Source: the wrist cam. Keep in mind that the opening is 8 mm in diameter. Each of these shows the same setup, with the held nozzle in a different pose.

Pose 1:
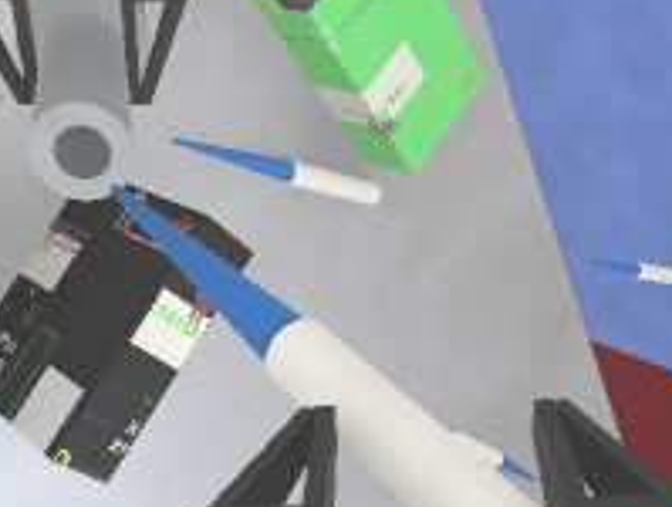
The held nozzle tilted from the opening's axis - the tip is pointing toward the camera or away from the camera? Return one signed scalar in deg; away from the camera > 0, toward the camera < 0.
0
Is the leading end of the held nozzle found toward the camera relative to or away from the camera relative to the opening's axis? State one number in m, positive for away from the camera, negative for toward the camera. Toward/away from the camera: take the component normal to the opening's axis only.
0.0040

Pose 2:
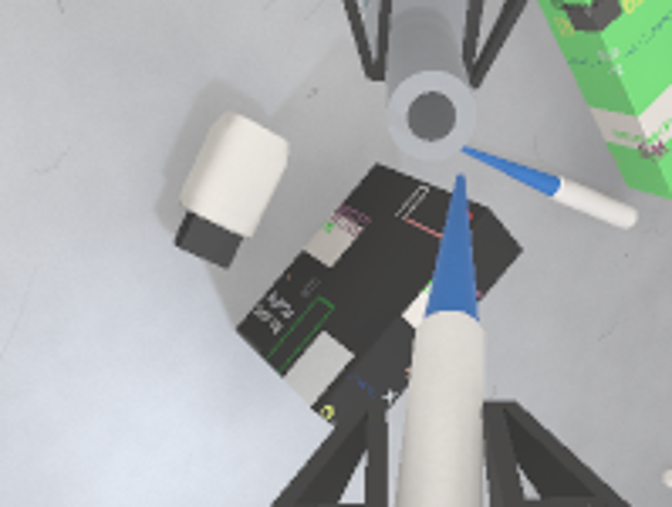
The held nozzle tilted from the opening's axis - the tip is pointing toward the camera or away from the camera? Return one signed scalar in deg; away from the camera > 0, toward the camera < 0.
-2
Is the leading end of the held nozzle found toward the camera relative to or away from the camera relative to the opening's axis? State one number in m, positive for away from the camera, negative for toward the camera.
0.0086
